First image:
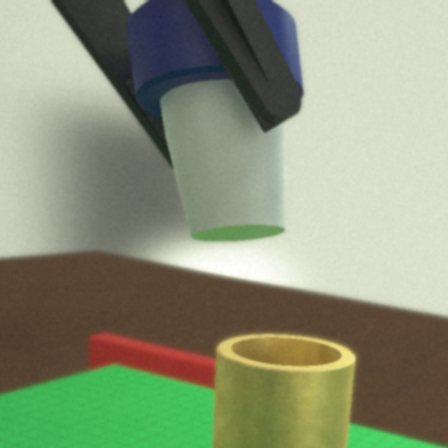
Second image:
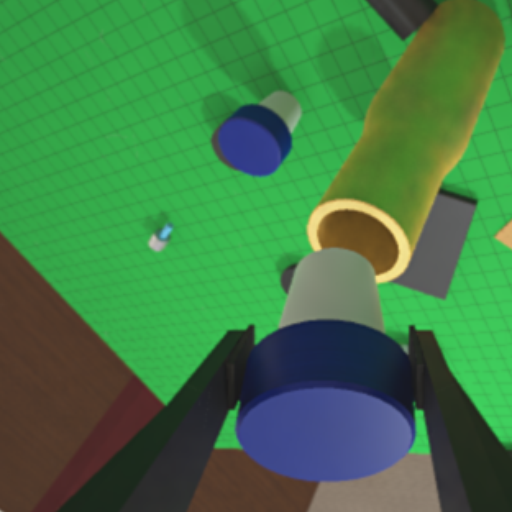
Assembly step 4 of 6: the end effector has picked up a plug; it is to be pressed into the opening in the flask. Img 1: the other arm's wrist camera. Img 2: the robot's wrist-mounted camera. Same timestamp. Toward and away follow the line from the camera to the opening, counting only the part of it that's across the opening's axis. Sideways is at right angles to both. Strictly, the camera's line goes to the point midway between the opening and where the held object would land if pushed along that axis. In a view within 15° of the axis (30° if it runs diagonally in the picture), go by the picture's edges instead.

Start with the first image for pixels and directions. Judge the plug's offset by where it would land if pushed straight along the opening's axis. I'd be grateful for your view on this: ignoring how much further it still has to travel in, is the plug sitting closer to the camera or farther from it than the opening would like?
closer
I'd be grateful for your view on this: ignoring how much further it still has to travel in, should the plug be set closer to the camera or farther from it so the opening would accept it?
farther
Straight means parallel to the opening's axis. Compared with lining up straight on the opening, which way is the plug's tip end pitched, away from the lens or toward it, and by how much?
Toward the lens, 16°
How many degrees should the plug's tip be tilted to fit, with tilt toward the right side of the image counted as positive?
-10°
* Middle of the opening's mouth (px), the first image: [287, 350]
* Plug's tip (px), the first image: [238, 233]
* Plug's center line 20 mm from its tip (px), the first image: [228, 145]
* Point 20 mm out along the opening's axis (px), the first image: [292, 270]
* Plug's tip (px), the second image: [335, 278]
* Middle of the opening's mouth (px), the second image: [357, 243]
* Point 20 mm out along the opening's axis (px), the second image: [334, 288]
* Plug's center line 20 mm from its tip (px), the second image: [331, 337]
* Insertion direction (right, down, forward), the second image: [0.30, -0.64, 0.71]
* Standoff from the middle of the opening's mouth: 27.7 mm
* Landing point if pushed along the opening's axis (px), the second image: [368, 214]
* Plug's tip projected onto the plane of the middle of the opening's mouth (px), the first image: [233, 350]
